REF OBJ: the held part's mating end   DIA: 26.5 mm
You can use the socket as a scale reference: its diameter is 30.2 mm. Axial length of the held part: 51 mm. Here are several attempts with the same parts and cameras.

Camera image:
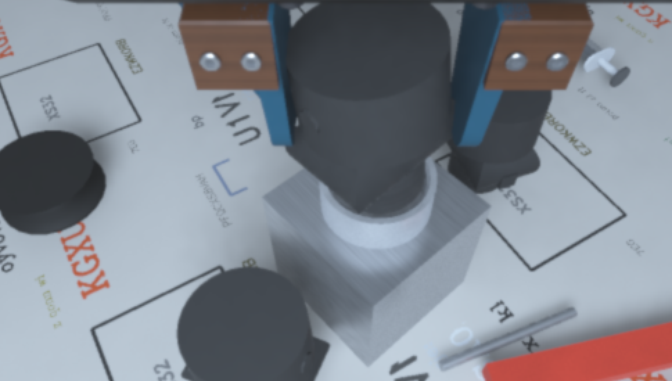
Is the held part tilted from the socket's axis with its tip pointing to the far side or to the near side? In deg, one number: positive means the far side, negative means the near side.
1
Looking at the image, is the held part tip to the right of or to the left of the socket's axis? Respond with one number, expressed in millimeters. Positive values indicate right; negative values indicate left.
0.9
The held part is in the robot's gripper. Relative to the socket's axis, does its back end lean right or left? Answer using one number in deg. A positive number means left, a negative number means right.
7
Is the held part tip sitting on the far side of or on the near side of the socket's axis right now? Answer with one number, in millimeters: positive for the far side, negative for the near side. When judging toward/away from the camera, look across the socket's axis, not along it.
-3.0
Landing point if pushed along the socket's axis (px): (380, 182)

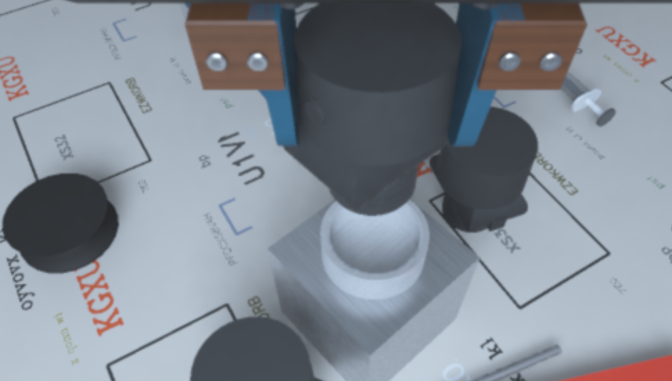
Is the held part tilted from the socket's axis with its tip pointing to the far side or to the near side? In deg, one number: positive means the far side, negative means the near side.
-2
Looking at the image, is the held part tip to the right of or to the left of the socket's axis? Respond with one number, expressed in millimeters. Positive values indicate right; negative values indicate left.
-2.1
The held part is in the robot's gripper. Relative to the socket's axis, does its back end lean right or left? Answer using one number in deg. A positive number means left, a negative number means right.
1
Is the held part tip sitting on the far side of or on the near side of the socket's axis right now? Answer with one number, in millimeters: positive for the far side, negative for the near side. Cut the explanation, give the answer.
2.4
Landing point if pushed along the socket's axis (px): (368, 225)

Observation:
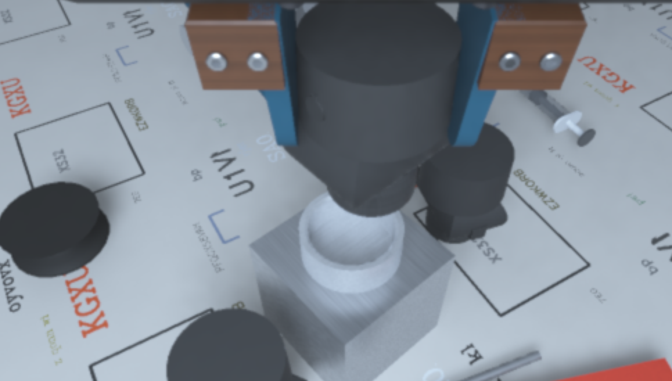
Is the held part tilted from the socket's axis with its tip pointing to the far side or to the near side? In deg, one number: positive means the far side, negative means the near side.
0
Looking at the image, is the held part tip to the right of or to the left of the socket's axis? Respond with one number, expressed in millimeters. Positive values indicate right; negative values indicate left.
5.6
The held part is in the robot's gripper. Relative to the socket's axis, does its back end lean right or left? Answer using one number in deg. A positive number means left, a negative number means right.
0
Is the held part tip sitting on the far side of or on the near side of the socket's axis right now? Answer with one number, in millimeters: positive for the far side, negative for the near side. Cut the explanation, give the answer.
-5.1
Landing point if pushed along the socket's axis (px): (367, 239)
